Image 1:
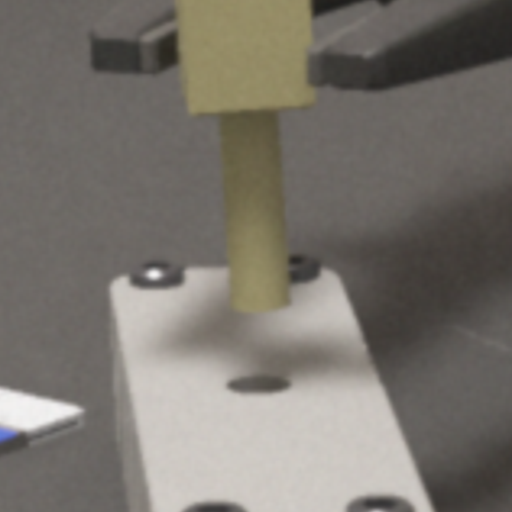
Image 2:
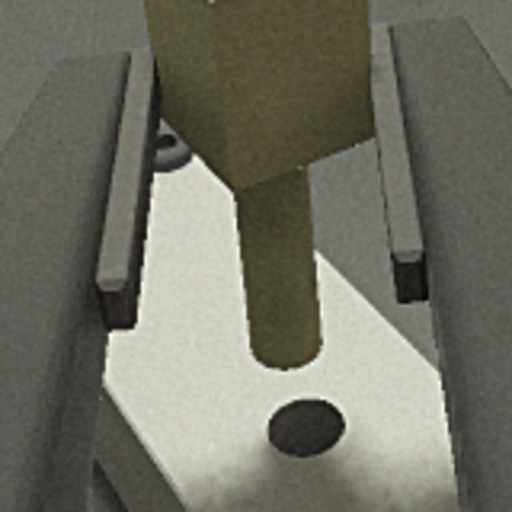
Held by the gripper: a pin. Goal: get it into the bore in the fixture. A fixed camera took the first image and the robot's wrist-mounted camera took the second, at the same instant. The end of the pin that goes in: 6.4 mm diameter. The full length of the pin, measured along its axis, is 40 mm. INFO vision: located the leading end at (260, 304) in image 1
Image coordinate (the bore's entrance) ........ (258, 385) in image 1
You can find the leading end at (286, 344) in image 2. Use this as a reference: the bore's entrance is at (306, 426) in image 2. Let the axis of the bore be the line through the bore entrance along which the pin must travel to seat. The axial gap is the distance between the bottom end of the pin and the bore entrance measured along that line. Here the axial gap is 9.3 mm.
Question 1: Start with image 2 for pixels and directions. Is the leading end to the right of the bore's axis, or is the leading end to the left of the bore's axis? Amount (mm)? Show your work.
Leading end at (286, 344), bore at (306, 426)
Gap along the axis ≈ 9.3 mm
Pushed straight in, it lands at (298, 423)
Its miss has a component of 7.4 px left
Scale that way ≈ 11.05 px/mm
Offset = 7.4 / 11.05 = 0.7 mm
Answer: 0.7 mm left
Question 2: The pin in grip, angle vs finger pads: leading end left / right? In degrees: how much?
2° left
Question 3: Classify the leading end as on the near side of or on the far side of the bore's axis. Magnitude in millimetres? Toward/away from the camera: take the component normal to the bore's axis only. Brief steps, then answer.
Image 2: leading end at (286, 344), bore at (306, 426)
Image 1: leading end at (260, 304), bore at (258, 385)
Let g be the gap along the axis, d the offset away from image 2's camera, and s the offset to the right in image 2
s ≈ -0.7 mm
In image 2 it looks 7.0 mm out along the axis: 0.71 g + 0.7 d = 7.0
In image 1 it looks 8.6 mm out along the axis: 0.96 g - 0.28 d + 0.1 s = 8.6
Solving: g = 9.2 mm, d = 0.6 mm
Answer: 0.6 mm to the far side
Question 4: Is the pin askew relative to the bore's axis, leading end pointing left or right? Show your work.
Leading end at (286, 344)
30 mm back along its center line: (258, 50)
If it were straight, that would be at (243, 51)
The difference has a component of 14.7 px right
At about 12.58 px/mm, that's 14.7 / 12.58 = 1.2 mm
Its tail end leans asin(1.2 / 30) = 2° that way, so its leading end points left
Answer: Left
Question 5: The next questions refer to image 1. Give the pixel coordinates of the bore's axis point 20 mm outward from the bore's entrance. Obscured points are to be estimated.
(253, 206)
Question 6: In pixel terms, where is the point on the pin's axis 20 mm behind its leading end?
(249, 123)
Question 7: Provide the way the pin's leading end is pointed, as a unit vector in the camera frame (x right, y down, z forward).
[0.09, 0.97, 0.21]
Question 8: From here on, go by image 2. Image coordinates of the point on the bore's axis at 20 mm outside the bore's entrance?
(280, 249)
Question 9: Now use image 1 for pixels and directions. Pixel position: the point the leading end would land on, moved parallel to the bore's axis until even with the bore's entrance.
(263, 387)
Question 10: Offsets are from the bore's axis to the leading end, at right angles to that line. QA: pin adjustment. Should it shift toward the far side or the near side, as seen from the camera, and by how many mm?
Far side, 0.7 mm
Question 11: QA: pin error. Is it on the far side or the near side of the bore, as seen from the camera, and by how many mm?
Near side, 0.7 mm
